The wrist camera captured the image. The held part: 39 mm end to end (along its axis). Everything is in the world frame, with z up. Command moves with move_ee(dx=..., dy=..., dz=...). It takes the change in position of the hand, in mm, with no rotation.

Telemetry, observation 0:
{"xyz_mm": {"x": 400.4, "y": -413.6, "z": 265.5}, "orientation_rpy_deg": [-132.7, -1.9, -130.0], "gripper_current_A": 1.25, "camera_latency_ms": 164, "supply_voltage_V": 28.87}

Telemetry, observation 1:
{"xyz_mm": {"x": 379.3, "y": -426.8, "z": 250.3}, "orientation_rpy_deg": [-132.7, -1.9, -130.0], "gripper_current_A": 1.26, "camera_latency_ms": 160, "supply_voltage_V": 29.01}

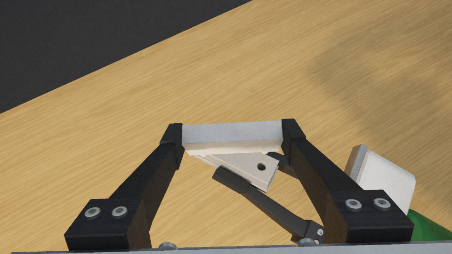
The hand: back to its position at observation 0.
move_ee(dx=21.1, dy=13.2, dz=15.2)
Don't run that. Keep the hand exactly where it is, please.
move_ee(dx=0.0, dy=0.0, dz=0.0)
